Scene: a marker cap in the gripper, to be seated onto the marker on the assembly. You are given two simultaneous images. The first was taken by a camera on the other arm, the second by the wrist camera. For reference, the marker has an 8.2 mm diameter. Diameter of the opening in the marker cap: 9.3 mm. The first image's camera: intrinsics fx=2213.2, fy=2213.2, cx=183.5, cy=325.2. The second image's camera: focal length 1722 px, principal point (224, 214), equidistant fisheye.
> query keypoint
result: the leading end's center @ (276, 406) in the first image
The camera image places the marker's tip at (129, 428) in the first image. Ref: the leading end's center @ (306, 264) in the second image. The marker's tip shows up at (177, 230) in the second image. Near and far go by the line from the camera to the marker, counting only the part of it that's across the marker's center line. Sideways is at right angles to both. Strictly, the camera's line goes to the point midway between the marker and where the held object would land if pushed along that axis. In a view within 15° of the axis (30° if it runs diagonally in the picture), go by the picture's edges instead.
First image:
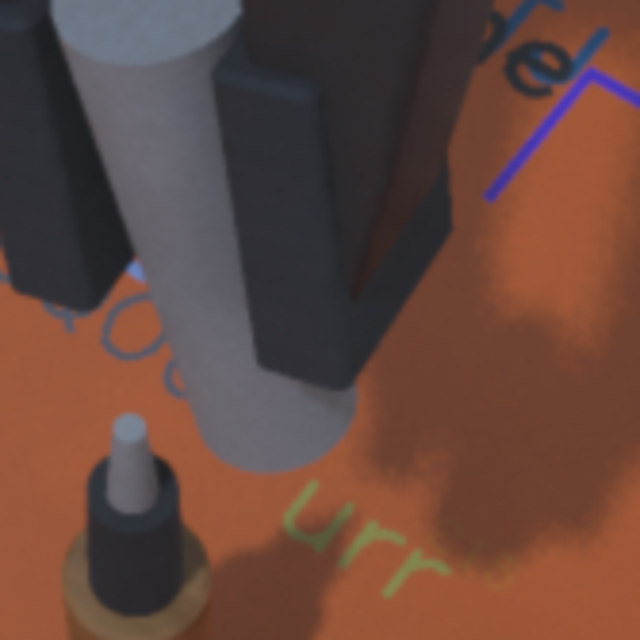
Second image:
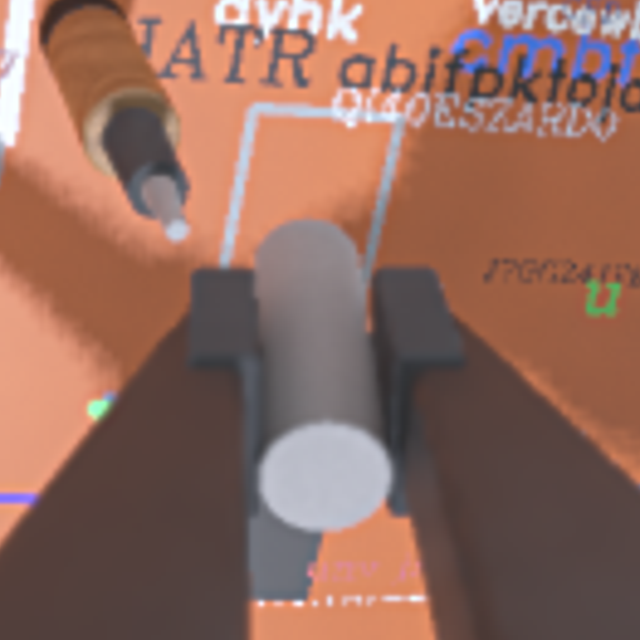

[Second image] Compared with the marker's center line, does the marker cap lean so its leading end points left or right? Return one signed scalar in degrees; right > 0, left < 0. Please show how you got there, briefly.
Leading end at (306, 264)
30 mm back along its center line: (320, 416)
If it were straight, that would be at (396, 415)
The difference has a component of 68.0 px left
At about 10.96 px/mm, that's 68.0 / 10.96 = 6.2 mm
Its tail end leans asin(6.2 / 30) = 12° that way, so its leading end points right
=> 12

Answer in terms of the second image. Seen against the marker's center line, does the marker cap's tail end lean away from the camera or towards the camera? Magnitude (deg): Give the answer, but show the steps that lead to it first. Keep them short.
If it were straight, the marker cap would be seen about 33° from end-on
It's seen about 27° from end-on
Its tail end leans 33 - 27 = 6° towards the camera, so its leading end points away from the camera
=> 6 degrees towards
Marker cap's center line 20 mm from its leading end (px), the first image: (221, 221)
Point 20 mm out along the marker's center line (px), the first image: (123, 288)
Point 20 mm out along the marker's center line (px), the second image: (220, 319)
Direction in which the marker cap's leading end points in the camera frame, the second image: [0.00, -0.43, 0.90]
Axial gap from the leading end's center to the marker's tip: 12.1 mm
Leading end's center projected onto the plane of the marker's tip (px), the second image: (276, 215)
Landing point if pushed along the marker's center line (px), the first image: (270, 484)
